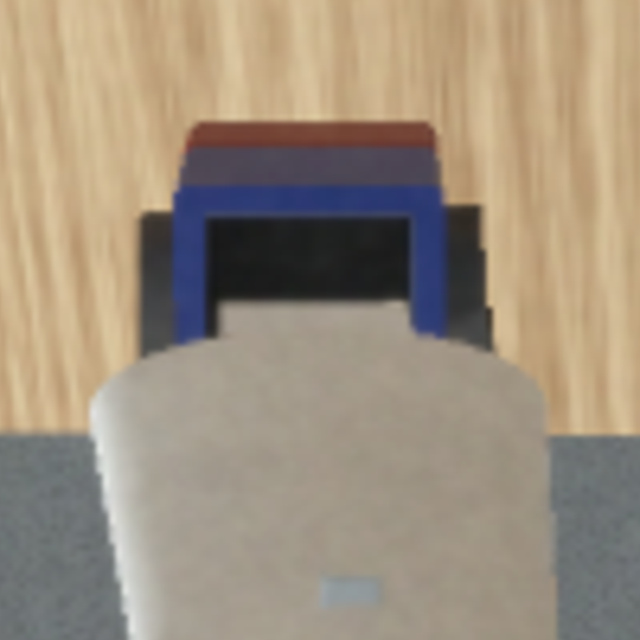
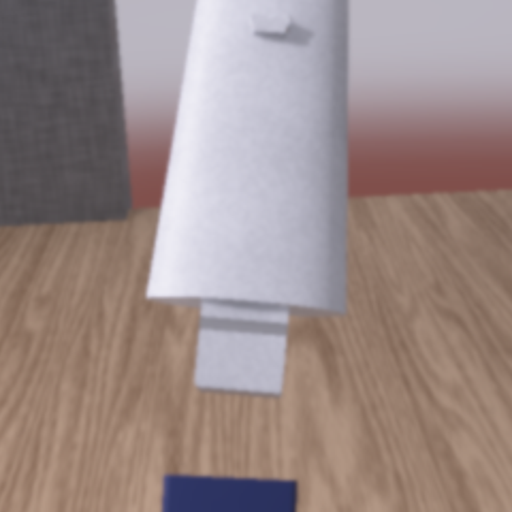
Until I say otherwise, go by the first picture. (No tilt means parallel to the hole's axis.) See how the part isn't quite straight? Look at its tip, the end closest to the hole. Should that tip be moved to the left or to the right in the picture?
Right
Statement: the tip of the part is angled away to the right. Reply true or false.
false
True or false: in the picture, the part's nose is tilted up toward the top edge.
True
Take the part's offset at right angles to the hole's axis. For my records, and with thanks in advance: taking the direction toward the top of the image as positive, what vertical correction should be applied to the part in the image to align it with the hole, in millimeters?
+1.9 mm
